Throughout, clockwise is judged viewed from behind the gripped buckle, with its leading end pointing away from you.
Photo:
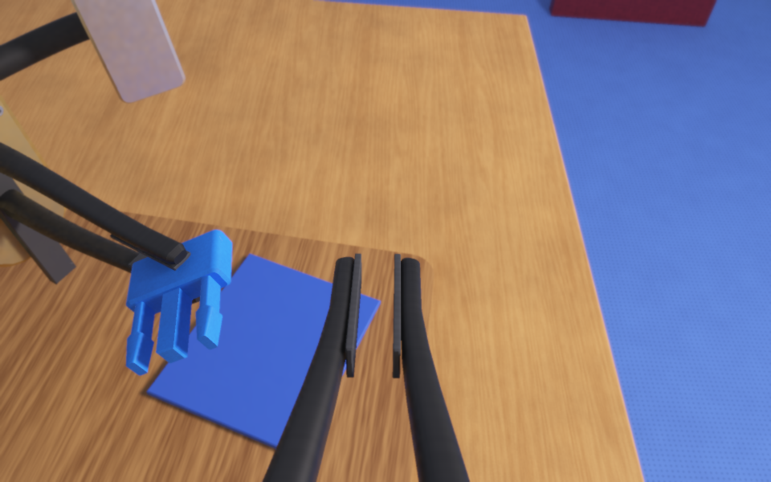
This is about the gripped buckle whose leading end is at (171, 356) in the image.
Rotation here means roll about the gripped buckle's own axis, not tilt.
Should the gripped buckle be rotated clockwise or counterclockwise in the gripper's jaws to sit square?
Counterclockwise
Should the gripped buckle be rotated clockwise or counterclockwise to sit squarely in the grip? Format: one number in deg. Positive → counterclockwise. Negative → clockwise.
15
